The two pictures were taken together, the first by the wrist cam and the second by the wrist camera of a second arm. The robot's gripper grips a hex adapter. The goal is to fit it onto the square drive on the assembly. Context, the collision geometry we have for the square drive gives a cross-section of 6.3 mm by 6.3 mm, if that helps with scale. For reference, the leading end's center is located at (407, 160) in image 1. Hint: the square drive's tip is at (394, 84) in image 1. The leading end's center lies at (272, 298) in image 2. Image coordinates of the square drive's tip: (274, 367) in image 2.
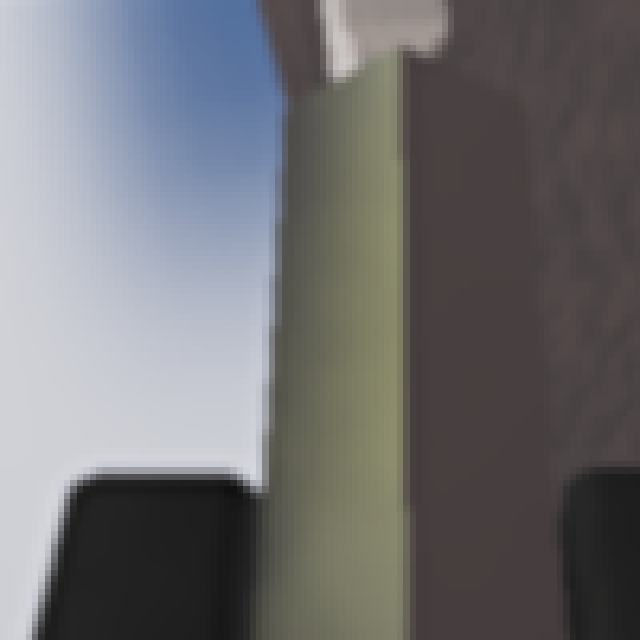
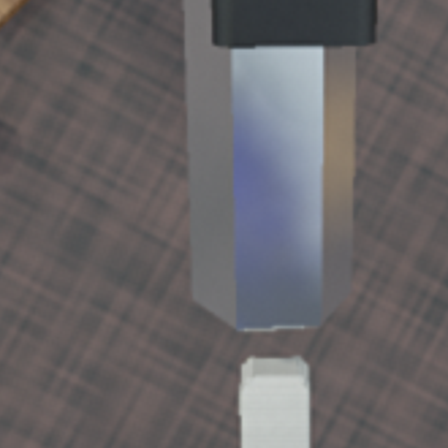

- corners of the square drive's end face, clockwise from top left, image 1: (350, 45), (442, 43), (439, 123), (347, 125)
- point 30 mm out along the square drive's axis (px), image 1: (456, 488)
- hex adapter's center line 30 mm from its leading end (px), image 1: (412, 610)
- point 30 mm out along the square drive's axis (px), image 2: (271, 51)
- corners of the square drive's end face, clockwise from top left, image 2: (247, 355), (301, 355), (303, 378), (246, 379)
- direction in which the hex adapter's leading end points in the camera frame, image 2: [0.00, 0.96, 0.29]
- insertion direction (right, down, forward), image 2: [0.01, 0.98, 0.21]
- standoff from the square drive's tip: 6.9 mm
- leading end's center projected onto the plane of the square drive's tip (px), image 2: (273, 367)
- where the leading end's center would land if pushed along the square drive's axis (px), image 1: (395, 82)
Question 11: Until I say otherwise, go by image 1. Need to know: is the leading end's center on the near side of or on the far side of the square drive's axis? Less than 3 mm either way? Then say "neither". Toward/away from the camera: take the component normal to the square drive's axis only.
neither
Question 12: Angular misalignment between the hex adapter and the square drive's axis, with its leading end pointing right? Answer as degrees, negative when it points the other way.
5
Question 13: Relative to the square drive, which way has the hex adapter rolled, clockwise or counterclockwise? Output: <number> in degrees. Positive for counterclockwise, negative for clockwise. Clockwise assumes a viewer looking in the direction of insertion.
5
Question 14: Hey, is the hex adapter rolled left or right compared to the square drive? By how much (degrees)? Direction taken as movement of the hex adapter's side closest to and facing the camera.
left, 5°
